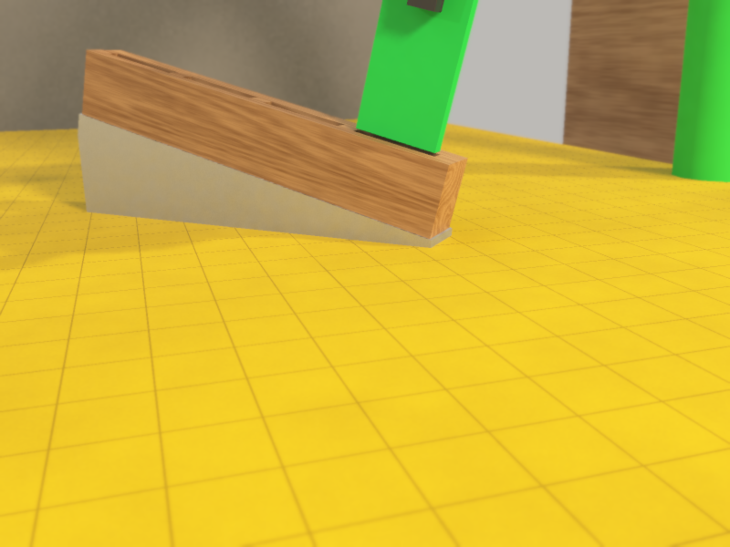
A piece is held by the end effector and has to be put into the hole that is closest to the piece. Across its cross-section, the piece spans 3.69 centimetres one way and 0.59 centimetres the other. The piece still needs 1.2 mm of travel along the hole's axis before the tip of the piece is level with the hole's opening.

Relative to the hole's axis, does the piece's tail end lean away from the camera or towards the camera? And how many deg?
towards, 0.3°
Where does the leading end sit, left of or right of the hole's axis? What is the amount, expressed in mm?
right, 0.2 mm
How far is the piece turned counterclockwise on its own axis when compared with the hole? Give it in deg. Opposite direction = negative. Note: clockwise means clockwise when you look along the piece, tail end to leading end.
0.0
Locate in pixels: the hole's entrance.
(396, 142)
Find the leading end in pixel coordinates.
(397, 139)
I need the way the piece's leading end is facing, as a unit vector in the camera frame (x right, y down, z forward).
[-0.21, 0.90, 0.38]
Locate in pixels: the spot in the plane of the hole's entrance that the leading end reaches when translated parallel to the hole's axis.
(396, 142)
